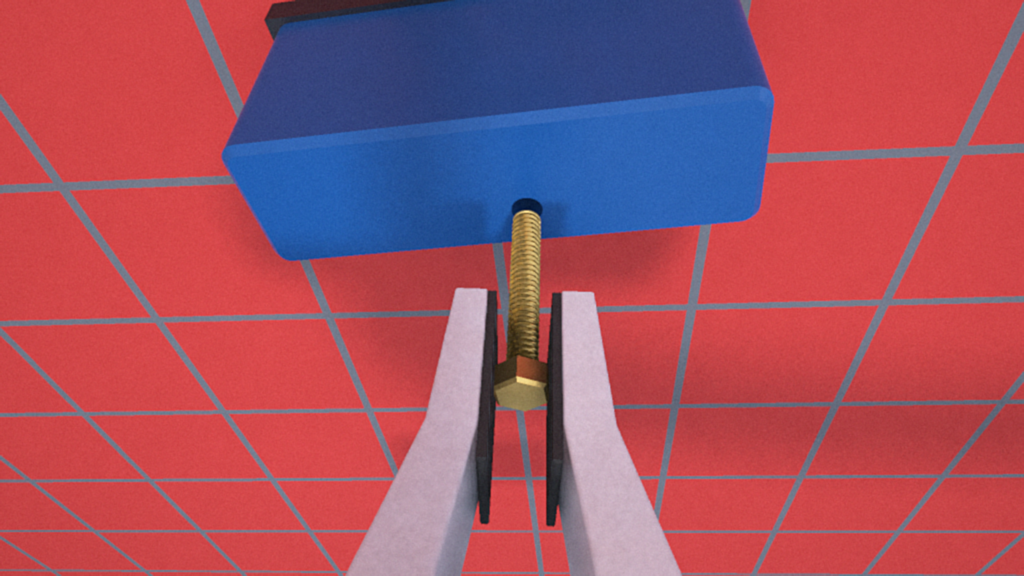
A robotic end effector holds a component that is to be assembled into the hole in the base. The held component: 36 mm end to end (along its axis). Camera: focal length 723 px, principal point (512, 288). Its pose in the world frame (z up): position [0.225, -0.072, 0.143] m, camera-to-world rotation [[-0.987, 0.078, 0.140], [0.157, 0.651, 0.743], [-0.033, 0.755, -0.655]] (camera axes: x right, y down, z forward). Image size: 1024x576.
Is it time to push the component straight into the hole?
Yes. It's lined up and straight, so slide it straight in.
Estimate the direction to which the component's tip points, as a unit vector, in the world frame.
[0.00, 0.00, -1.00]
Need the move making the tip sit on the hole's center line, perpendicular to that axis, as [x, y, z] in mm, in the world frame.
[0.1, 0.3, 0.0]
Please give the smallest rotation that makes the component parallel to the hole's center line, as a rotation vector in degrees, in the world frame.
[0, 0, 0]
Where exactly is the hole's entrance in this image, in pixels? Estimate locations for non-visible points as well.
(527, 209)
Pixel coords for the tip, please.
(526, 219)
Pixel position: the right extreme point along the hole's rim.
(542, 210)
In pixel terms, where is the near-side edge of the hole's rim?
(527, 197)
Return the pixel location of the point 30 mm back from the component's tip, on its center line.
(522, 361)
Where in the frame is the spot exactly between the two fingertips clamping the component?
(523, 331)
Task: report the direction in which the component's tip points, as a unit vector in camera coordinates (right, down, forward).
[0.03, -0.76, 0.65]
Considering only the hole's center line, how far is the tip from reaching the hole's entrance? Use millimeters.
3 mm
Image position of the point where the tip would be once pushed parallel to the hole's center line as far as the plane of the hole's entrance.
(527, 208)
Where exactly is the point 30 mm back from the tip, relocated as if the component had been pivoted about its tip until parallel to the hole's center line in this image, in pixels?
(522, 360)
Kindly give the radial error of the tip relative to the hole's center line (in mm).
0 mm
